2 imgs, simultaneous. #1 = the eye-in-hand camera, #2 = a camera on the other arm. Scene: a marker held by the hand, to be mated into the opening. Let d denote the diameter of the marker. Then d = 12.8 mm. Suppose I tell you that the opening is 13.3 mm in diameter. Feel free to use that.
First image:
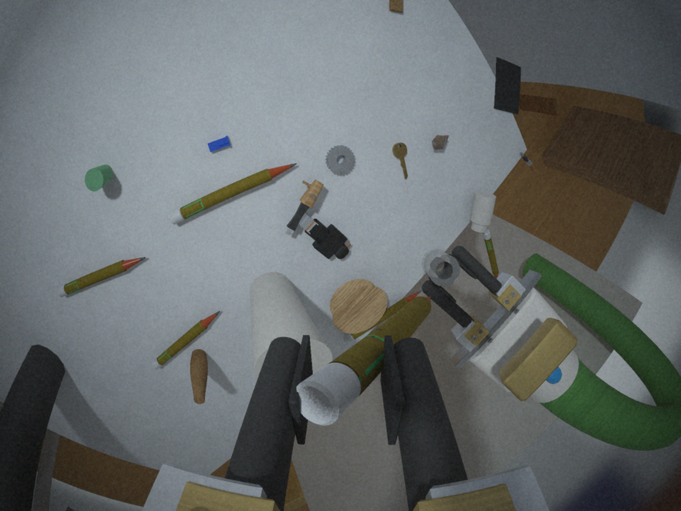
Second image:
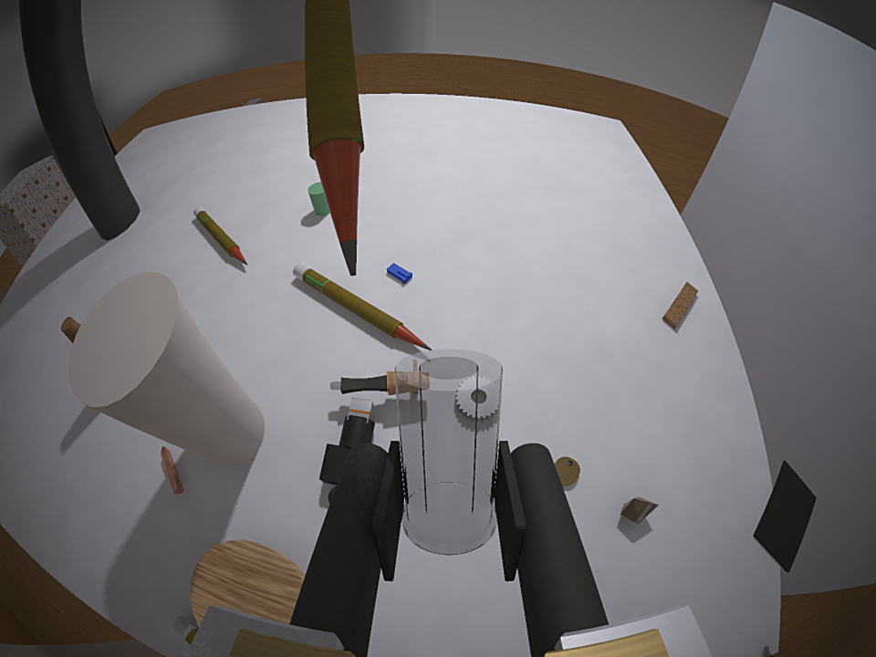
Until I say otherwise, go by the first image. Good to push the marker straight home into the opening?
Not yet. Swing the marker's tail end 16.6° right, pivoting on its leading end. Move the marker 12.5 mm right and 15.7 mm toward the top of the picture. Then slide it straight in.
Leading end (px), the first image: (429, 297)
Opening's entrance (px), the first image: (444, 270)
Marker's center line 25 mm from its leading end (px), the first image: (422, 305)
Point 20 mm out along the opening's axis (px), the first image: (448, 274)
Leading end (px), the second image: (353, 275)
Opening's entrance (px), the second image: (448, 367)
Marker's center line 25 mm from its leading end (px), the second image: (338, 167)
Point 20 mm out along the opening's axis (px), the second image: (448, 278)
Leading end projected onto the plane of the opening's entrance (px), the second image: (360, 367)
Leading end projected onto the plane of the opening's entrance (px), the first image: (427, 291)

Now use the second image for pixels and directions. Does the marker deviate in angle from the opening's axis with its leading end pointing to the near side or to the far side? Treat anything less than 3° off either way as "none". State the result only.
Near side
